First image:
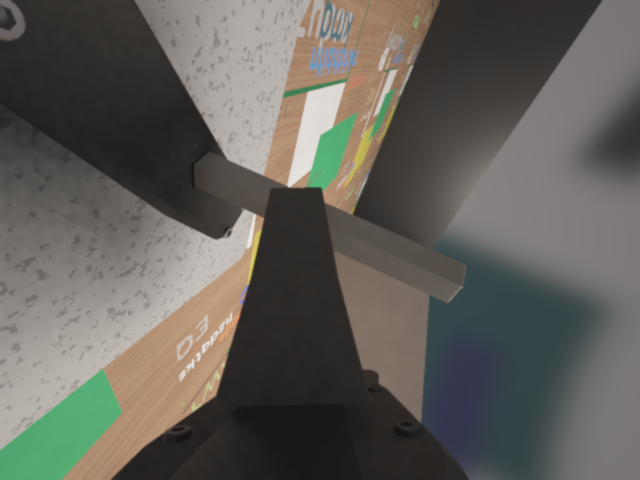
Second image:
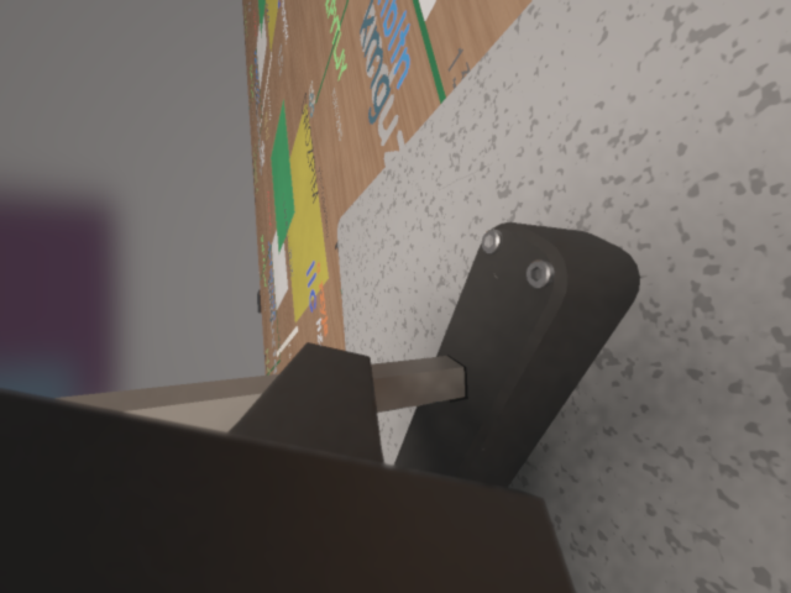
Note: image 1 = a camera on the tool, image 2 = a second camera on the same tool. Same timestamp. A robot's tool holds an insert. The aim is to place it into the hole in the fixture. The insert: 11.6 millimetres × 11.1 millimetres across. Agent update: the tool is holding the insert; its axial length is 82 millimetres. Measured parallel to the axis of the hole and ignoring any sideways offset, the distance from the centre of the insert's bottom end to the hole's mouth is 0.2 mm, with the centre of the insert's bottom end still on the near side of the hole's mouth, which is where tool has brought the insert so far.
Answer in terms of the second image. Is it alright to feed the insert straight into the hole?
Yes. It's lined up and straight, so guide it straight in.
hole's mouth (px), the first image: (203, 170)
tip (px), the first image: (204, 170)
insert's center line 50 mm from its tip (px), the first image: (349, 235)
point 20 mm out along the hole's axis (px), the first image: (258, 195)
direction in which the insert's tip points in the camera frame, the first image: [-0.90, -0.41, 0.12]
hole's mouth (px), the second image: (453, 379)
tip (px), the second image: (452, 378)
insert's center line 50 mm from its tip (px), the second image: (243, 409)
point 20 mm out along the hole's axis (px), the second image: (384, 390)
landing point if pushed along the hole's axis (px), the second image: (453, 378)
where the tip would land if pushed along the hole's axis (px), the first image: (204, 170)
